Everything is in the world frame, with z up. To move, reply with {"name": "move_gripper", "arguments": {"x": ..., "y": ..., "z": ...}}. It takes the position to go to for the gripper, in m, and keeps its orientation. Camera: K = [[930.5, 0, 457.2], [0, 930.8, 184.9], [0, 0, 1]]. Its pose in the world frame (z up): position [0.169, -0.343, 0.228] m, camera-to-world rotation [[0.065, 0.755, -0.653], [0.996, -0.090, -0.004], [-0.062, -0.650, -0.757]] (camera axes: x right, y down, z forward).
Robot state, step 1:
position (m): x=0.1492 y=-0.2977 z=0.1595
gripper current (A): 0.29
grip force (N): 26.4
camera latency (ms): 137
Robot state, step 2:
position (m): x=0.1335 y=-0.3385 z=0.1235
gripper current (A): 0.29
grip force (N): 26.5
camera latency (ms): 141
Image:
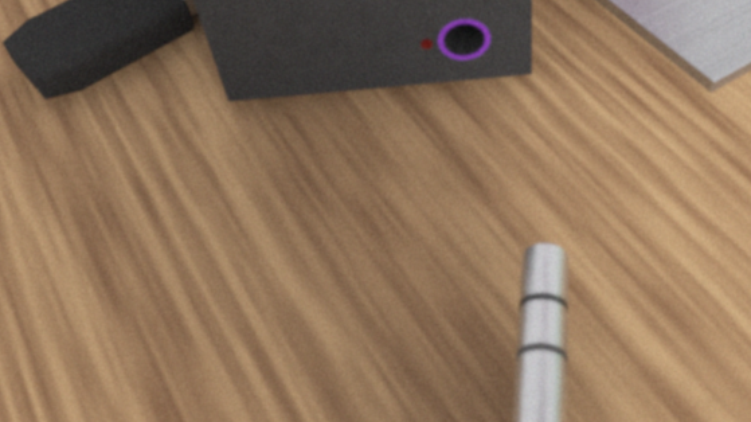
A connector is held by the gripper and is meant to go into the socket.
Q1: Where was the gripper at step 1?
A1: x=0.1492 y=-0.2977 z=0.1595

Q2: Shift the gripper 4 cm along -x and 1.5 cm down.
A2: {"name": "move_gripper", "arguments": {"x": 0.0935, "y": -0.3385, "z": 0.1085}}

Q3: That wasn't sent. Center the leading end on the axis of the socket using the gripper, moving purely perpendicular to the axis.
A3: {"name": "move_gripper", "arguments": {"x": 0.1335, "y": -0.3465, "z": 0.1242}}
